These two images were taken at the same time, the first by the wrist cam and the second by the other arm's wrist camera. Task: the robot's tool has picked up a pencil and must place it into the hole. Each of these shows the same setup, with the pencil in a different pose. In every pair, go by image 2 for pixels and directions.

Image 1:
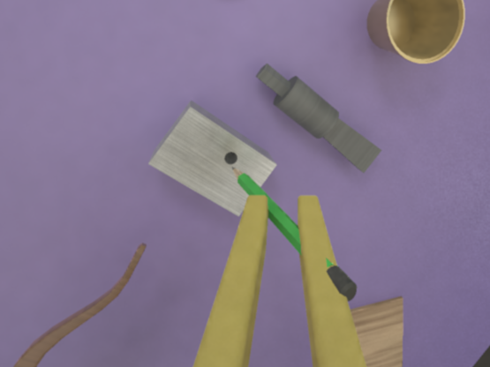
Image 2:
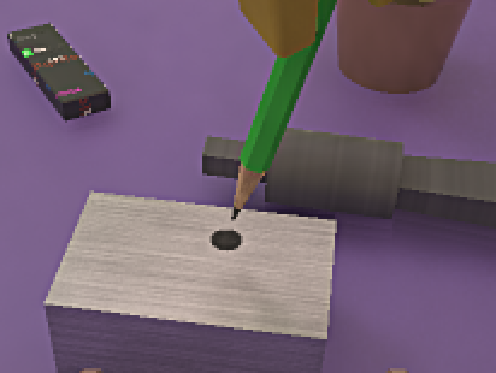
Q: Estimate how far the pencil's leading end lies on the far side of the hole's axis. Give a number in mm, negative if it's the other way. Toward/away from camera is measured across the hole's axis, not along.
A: -2

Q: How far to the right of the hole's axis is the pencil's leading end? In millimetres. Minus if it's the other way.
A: 1

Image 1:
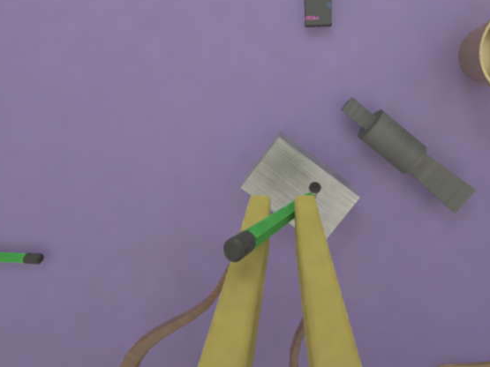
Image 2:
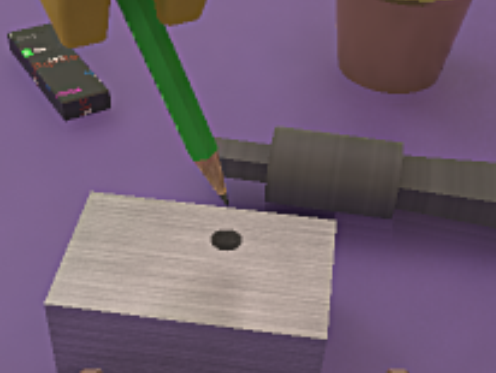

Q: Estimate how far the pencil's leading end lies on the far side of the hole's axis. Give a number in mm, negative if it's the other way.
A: 0

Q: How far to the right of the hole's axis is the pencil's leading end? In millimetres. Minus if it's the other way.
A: 0

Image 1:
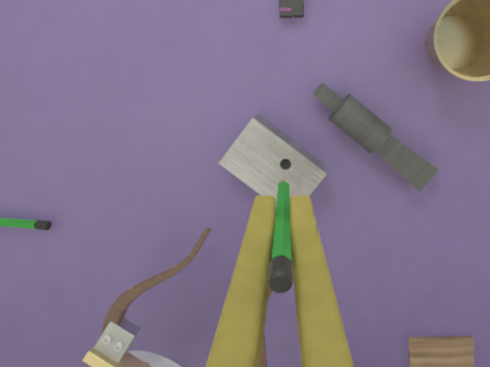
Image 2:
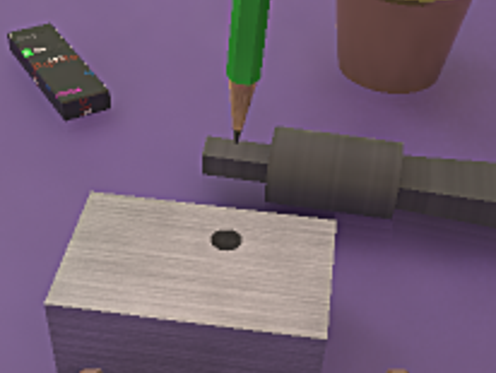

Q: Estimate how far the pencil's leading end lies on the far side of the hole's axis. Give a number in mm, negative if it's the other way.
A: 0

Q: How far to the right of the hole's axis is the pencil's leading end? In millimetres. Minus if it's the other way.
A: 1

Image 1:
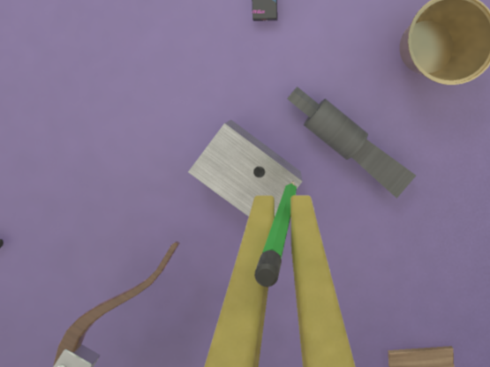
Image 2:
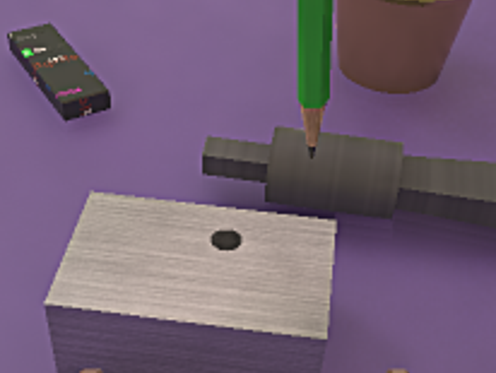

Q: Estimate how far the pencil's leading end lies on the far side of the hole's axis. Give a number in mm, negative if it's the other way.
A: 11

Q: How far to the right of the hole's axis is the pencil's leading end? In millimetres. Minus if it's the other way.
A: 19
